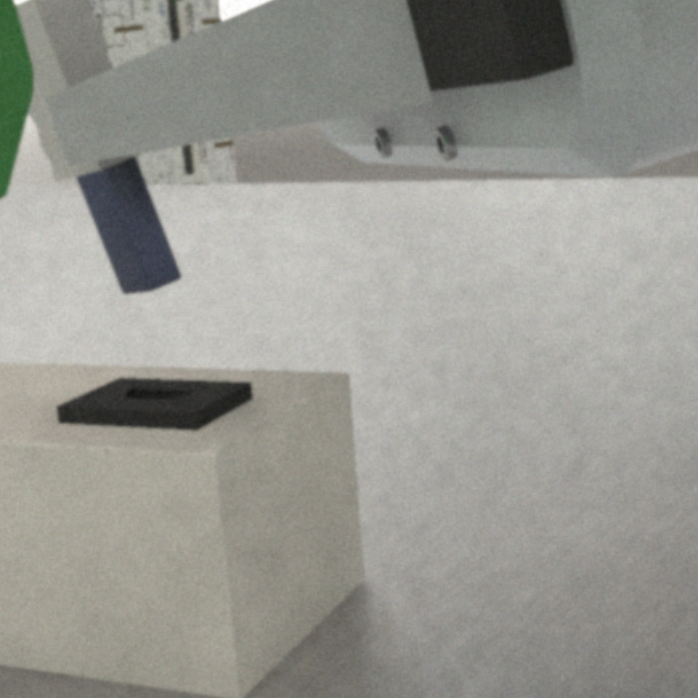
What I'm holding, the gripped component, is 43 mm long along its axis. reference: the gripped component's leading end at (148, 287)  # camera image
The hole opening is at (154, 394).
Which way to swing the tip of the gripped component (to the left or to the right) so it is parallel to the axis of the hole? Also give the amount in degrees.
left, 15°
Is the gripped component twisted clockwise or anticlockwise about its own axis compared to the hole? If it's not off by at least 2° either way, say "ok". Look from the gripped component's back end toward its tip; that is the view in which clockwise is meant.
clockwise
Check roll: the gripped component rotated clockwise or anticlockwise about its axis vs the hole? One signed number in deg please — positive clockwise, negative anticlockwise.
22
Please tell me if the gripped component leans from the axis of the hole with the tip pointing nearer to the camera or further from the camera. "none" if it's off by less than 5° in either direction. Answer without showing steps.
none
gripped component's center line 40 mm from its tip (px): (44, 22)
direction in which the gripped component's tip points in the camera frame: [0.33, 0.90, 0.30]
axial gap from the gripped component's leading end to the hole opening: 16 mm
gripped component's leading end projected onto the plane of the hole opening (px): (160, 391)
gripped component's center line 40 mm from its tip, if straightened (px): (116, 6)
